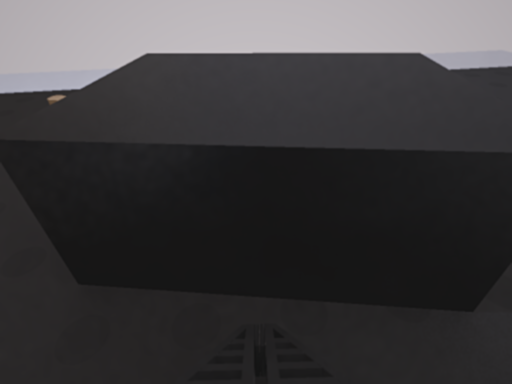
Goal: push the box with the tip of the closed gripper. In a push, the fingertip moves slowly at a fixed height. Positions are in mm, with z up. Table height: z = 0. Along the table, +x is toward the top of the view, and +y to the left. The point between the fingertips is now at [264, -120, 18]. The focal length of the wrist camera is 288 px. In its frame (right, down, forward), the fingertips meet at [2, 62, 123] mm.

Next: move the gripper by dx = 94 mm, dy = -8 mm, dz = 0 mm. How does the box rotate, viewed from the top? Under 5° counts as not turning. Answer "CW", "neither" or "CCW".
neither

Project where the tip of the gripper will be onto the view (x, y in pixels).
[269, 200]

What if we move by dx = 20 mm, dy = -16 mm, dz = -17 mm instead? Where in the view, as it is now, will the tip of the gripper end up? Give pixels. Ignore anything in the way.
[290, 314]

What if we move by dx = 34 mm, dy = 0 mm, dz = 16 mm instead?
[258, 251]
